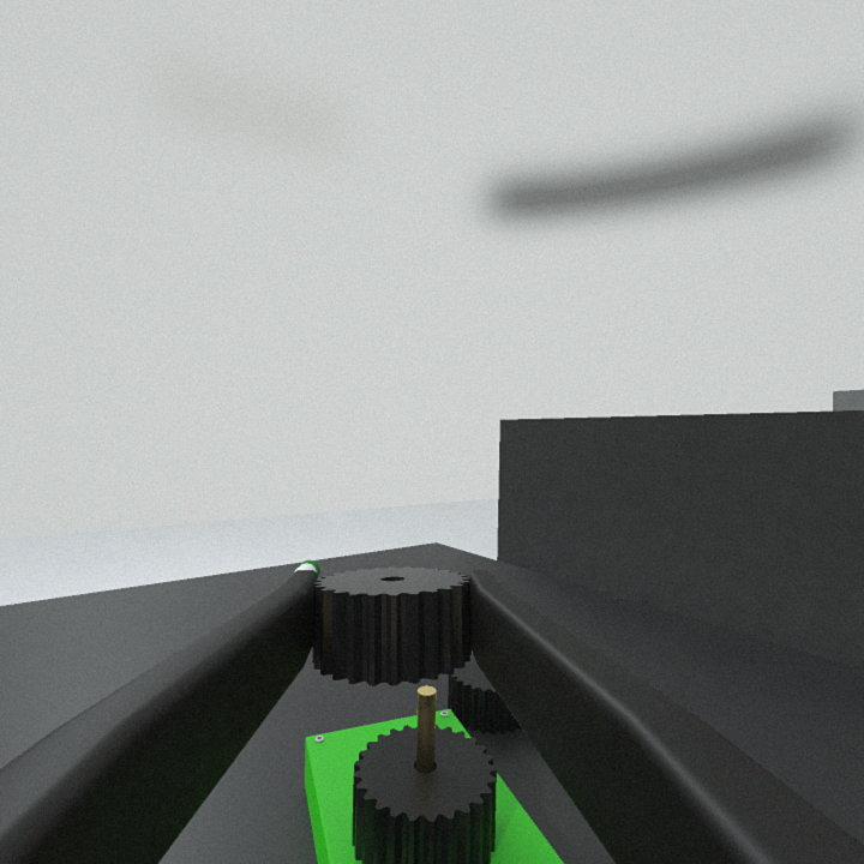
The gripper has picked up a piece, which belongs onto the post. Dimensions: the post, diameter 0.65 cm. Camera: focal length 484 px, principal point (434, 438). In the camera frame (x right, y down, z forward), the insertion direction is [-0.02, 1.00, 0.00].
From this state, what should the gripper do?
Tilt the piece's tail end 6° towards the camera, pivoting on its leading end. Shift the piece 11.6 mm right and 15.5 mm away from the camera. Then slide it straight on.
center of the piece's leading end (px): (393, 654)
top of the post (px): (426, 690)
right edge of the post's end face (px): (436, 690)
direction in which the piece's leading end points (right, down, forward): [0.01, 0.99, -0.11]
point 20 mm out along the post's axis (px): (428, 634)
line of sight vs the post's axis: 62°
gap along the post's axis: 19.6 mm
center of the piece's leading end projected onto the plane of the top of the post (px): (391, 715)
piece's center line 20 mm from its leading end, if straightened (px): (394, 592)
